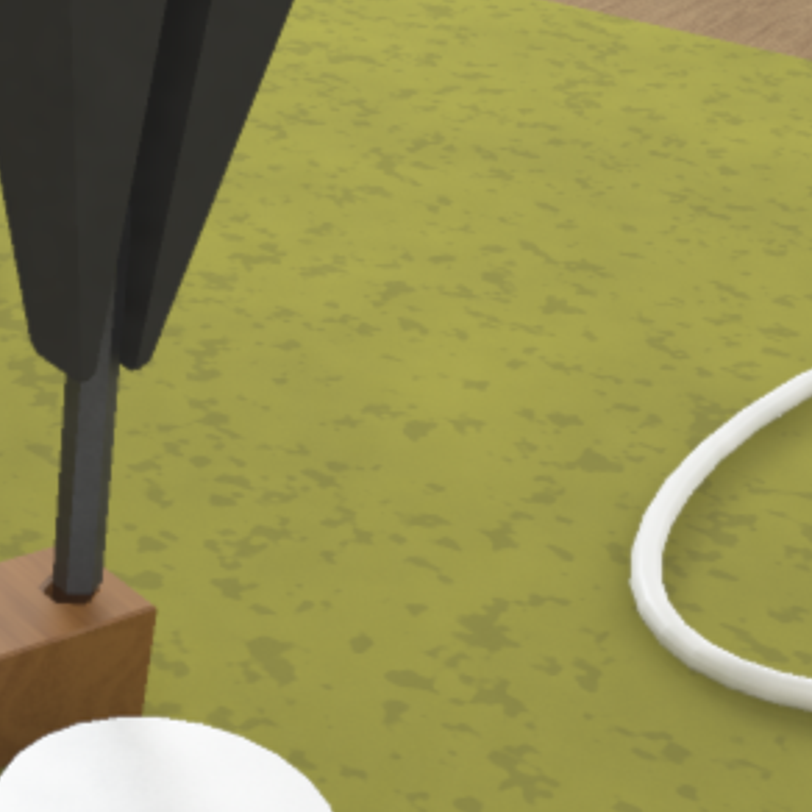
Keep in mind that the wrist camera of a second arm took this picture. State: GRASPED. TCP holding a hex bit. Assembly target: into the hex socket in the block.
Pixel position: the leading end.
(77, 584)
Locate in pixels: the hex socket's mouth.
(69, 589)
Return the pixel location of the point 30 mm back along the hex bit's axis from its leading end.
(88, 419)
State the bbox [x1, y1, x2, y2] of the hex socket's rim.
[43, 576, 95, 601]
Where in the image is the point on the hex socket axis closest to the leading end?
(70, 580)
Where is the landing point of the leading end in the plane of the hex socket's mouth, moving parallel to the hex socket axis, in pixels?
(76, 593)
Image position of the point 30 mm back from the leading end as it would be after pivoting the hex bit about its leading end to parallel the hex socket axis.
(95, 420)
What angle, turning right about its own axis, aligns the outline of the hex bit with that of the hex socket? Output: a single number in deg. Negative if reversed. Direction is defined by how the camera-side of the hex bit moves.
+2
